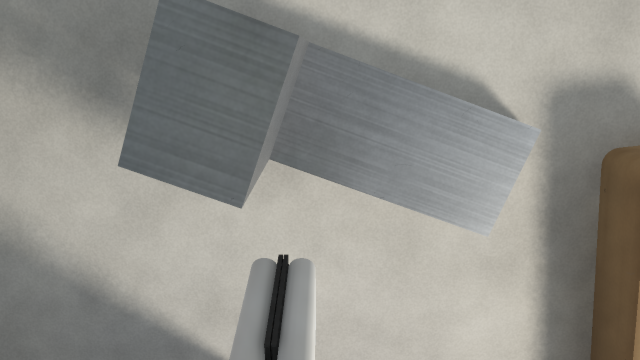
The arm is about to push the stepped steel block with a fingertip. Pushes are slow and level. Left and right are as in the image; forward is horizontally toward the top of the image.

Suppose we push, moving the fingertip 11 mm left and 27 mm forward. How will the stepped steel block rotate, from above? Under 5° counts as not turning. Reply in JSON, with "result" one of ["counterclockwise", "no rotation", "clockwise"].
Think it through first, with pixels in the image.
The push goes from [285, 288] to [234, 176].
In the image, it goes mostly up.
The center of mass is at [310, 113]. Projected to the push's height, it's at [305, 127].
The push's line passes left of the center of mass.
Pushing up, left of the center of mass, turns it clockwise.
Answer: {"result": "clockwise"}
